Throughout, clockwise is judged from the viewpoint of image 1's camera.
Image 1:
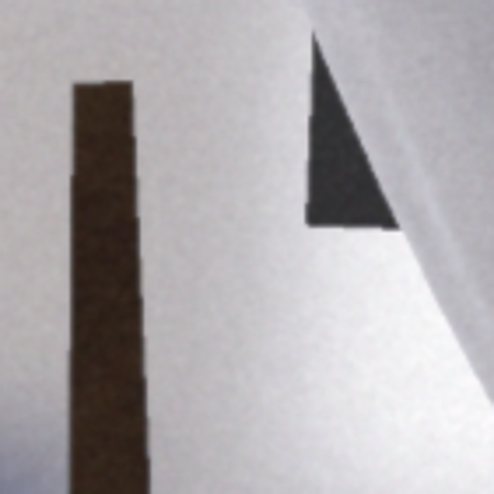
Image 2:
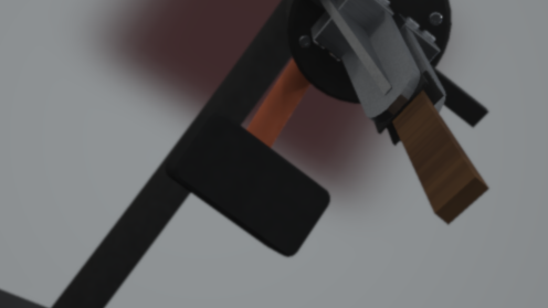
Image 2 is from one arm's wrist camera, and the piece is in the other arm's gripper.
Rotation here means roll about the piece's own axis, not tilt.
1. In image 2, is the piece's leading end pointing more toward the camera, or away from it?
Toward
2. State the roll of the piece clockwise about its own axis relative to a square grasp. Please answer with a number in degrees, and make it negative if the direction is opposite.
-2.5
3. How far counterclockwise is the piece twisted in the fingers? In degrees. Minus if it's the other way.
2.5
